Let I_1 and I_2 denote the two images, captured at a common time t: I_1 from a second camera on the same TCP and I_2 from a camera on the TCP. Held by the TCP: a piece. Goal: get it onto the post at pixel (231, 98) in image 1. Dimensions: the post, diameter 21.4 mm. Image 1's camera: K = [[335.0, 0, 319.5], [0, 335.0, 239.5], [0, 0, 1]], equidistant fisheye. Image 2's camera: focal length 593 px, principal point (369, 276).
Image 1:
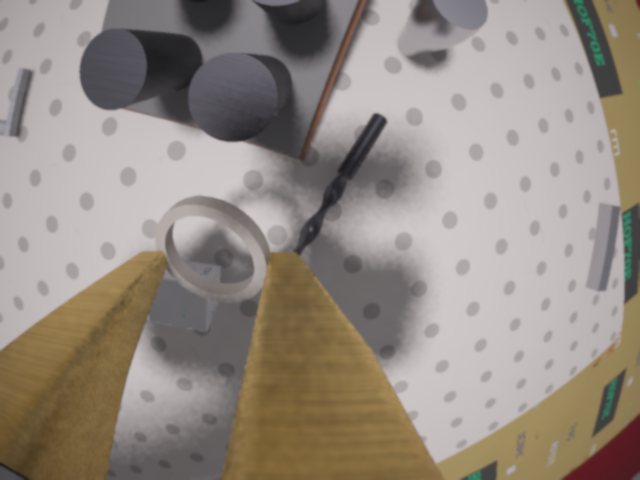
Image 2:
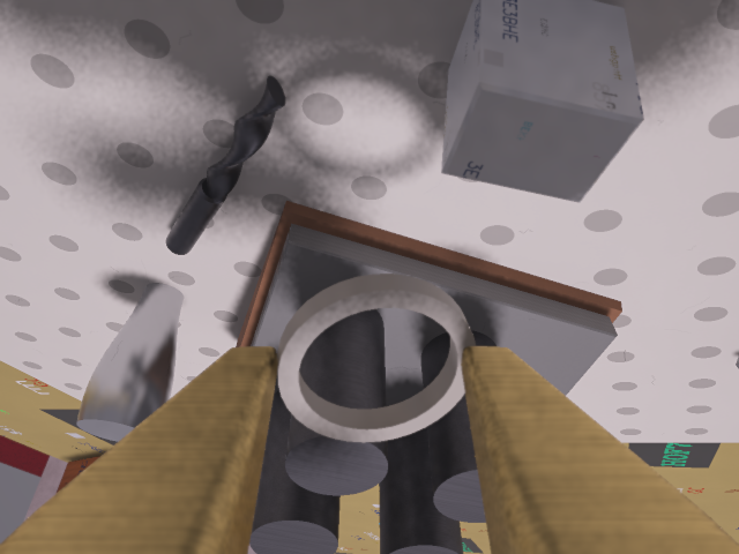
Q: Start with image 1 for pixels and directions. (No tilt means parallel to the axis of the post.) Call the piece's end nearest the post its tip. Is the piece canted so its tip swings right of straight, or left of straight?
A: Right
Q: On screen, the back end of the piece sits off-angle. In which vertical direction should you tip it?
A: Up
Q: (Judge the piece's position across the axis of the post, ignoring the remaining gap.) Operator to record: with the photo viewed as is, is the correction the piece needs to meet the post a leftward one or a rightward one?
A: Rightward
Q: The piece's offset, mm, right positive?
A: -8 mm
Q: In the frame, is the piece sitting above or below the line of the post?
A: Below
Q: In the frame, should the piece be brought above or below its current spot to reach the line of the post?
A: Above
